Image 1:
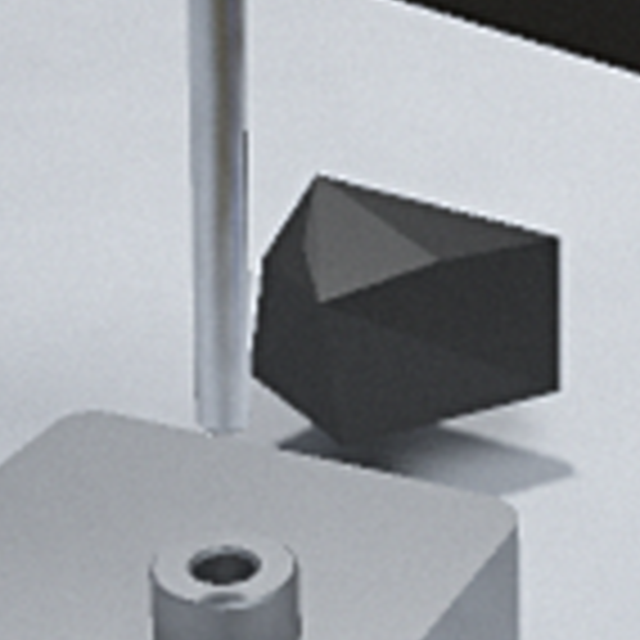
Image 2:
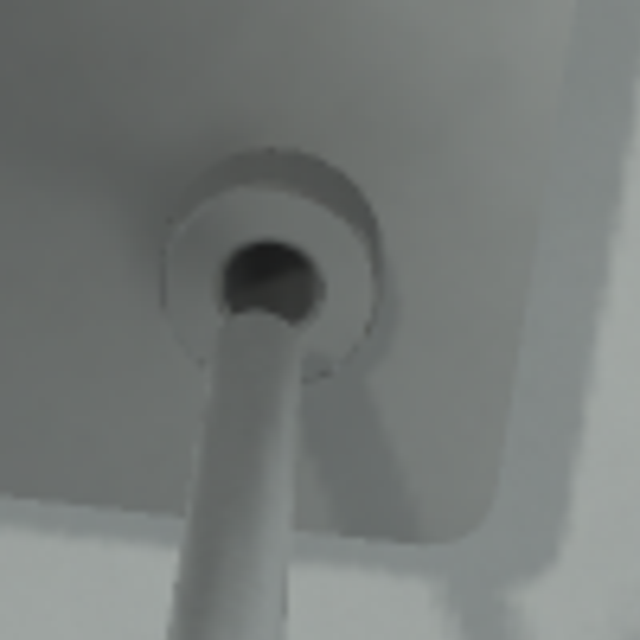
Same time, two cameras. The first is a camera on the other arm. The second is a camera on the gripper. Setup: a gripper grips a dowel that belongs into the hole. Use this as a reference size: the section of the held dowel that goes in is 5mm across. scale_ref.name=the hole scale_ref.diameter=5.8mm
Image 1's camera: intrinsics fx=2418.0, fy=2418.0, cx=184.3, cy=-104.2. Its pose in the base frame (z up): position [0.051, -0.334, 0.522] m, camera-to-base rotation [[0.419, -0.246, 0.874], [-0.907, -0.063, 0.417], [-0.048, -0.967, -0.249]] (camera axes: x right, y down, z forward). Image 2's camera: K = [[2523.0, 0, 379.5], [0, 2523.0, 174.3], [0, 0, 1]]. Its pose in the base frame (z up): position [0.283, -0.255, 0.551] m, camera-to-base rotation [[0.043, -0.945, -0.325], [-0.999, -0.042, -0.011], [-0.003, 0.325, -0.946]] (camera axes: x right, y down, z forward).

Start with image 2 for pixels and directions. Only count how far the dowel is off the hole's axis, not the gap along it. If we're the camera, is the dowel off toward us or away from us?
toward us
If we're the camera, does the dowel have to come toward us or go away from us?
away from us
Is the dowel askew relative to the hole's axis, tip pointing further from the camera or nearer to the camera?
further
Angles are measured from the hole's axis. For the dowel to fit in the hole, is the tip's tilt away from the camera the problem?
Yes
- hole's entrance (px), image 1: [223, 565]
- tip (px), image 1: [223, 426]
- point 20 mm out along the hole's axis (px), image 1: [213, 360]
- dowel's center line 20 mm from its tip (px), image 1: [219, 213]
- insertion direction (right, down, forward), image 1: [0.05, 0.97, 0.25]
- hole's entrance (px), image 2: [269, 290]
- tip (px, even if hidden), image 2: [257, 349]
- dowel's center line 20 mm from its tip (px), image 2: [241, 496]
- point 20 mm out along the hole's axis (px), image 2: [252, 429]
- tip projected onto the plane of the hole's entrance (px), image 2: [268, 265]
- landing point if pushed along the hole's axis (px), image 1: [229, 556]
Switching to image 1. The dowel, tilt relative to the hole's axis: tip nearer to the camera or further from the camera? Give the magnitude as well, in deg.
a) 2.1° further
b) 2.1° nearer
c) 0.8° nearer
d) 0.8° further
b
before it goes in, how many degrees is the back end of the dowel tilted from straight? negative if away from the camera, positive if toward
-2.1°
